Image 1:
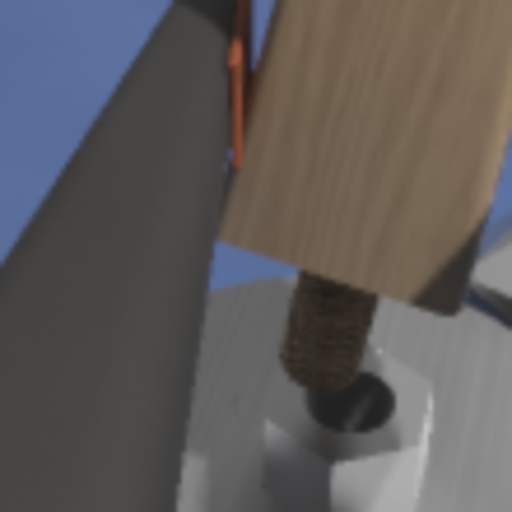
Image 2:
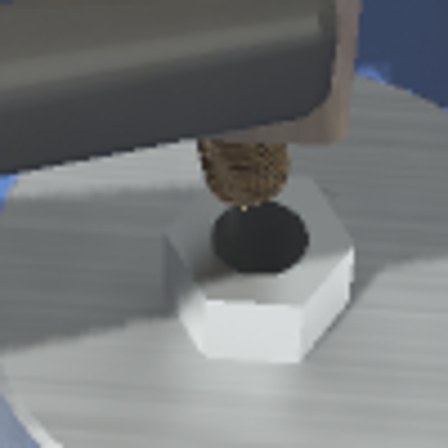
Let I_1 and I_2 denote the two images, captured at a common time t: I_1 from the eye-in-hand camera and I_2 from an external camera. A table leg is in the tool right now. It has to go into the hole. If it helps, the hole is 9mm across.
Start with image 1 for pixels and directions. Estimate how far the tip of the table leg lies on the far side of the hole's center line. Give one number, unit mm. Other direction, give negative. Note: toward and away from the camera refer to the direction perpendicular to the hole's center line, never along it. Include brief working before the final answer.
Image 1: bottom at (319,361), hole at (350,400)
Image 2: bottom at (247,171), hole at (259,237)
Let g be the gap along the axis, d the offset away from image 1's camera, and s the offset to the right in image 1
s ≈ -3.3 mm
In image 1 it looks 3.4 mm out along the axis: 0.74 g + 0.67 d + 0.01 s = 3.4
In image 2 it looks -1.6 mm across the axis (right is positive): 0.99 d + 0.16 s = -1.6
Solving: g = 5.6 mm, d = -1.1 mm
=> -1.1
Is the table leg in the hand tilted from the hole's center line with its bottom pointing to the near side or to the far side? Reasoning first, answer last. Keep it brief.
If it were straight, the table leg would be seen about 49° from end-on
It's seen about 41° from end-on
Its tail end leans 49 - 41 = 8° to the near side, so its bottom points to the far side
=> far side
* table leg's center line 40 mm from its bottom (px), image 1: (401,49)
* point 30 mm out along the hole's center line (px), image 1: (367,145)
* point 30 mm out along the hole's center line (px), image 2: (276,7)
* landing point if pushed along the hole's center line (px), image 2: (244,210)
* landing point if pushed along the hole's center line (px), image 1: (316,406)
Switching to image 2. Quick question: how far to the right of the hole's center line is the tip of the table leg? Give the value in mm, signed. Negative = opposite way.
-1.5
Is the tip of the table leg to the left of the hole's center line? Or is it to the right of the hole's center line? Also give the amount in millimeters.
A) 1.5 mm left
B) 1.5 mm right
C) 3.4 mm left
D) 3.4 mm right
A
